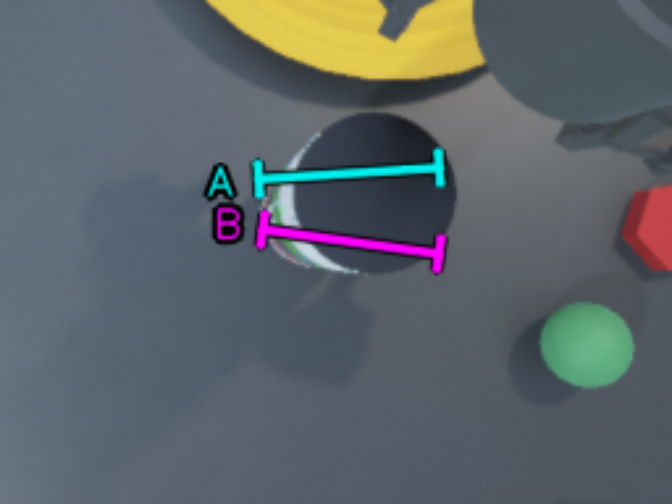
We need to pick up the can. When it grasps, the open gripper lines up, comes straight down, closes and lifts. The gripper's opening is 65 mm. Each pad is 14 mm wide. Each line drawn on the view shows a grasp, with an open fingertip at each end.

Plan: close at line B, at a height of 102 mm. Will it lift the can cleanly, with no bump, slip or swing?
Yes
